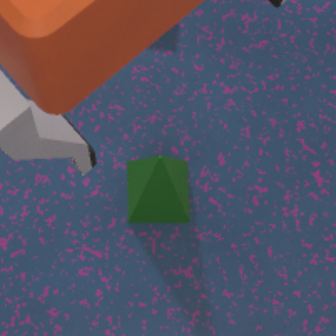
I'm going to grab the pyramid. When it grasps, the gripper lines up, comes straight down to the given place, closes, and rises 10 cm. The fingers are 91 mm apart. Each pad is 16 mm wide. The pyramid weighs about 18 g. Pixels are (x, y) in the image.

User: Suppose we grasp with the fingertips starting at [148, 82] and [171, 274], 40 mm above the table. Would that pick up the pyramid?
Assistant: Yes.
